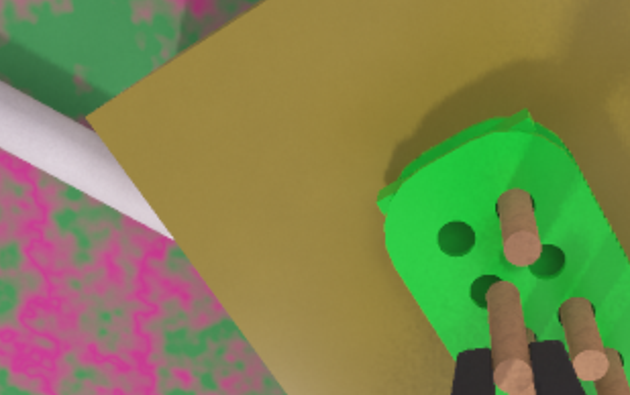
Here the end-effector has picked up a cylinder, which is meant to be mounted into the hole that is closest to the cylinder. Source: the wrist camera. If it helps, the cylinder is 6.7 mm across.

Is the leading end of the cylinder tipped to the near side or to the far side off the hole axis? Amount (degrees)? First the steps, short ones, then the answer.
If it were straight, the cylinder would be seen about 24° from end-on
It's seen about 25° from end-on
Its tail end leans 25 - 24 = 1° to the far side, so its leading end points to the near side
Answer: near side, 1°
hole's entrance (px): (488, 291)
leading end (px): (503, 296)
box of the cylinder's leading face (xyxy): [486, 281, 519, 311]
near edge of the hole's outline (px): (486, 274)
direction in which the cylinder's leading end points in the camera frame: [0.04, -0.42, 0.90]
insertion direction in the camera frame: [0.05, -0.42, 0.91]
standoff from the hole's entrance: 6.5 mm
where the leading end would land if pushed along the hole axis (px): (501, 283)
